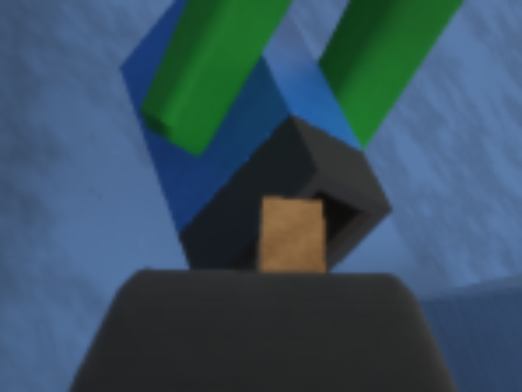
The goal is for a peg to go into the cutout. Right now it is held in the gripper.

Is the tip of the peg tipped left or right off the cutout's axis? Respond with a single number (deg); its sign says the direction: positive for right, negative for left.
13
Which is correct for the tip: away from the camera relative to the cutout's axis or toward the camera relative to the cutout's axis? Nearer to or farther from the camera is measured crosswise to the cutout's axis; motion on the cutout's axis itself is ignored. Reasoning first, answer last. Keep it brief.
Tip at (285, 251), cutout at (295, 253)
Gap along the axis ≈ 1.4 mm
Pushed straight in, it lands at (281, 240)
Its miss has a component of 17.4 px toward the camera
Scale that way ≈ 7.92 px/mm
Offset = 17.4 / 7.92 = 2.2 mm
=> toward
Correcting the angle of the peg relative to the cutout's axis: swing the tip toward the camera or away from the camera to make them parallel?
toward
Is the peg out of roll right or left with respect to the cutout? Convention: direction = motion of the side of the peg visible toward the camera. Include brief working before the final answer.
Across its tip, its midline runs from (265, 249) to (306, 253)
Matched to the cutout, that would run from (270, 240) to (301, 262)
So it's rolled about 35° left
=> left
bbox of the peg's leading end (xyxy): [259, 200, 313, 299]
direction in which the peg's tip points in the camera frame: [0.04, -0.60, 0.80]
